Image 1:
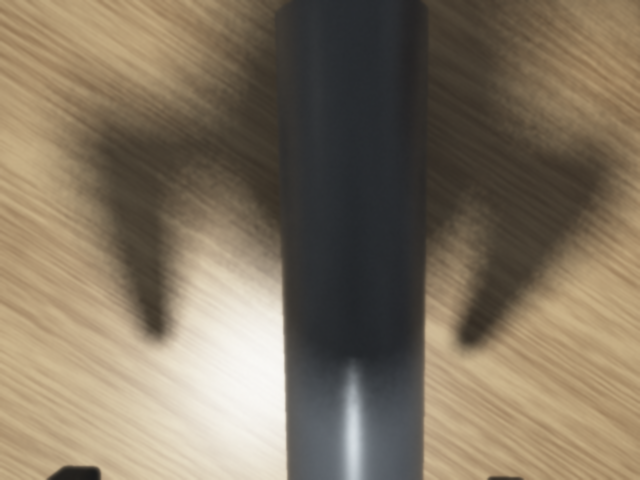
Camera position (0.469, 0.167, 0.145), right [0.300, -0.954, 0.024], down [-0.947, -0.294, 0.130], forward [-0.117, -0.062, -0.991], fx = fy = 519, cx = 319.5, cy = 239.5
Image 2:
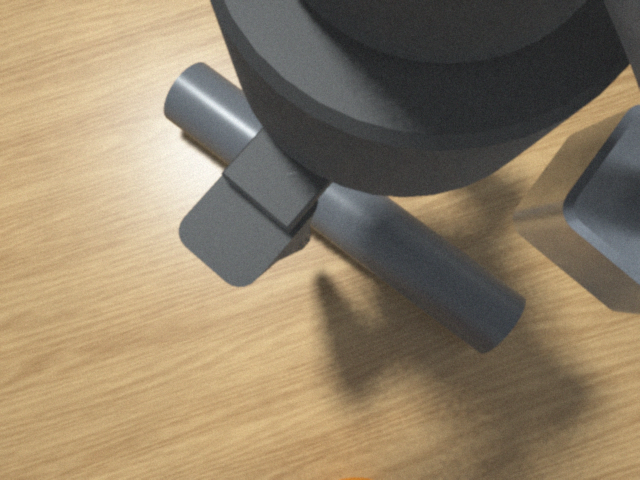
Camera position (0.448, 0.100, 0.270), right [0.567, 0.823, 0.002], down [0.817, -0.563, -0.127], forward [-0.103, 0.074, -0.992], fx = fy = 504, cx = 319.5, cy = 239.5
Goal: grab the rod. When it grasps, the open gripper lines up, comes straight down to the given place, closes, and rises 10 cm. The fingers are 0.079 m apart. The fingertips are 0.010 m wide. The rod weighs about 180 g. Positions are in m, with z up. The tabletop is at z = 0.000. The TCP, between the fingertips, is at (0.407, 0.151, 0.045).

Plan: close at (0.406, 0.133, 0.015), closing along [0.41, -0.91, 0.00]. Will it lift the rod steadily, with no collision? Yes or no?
Yes
